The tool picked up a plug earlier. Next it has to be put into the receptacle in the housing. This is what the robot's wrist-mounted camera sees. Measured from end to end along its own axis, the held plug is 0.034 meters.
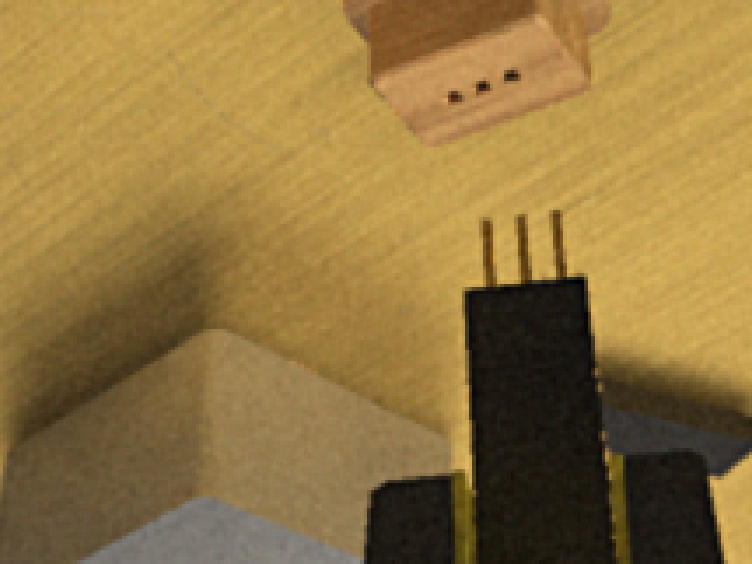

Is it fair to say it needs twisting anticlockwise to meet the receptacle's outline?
Yes
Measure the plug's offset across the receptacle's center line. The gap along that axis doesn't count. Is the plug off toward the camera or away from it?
toward
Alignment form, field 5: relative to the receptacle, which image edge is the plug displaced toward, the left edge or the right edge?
Right edge
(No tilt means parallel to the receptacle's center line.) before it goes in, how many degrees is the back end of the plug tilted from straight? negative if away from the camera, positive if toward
+3°
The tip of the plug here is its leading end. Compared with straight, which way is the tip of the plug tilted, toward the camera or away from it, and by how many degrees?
Away from the camera, 3°
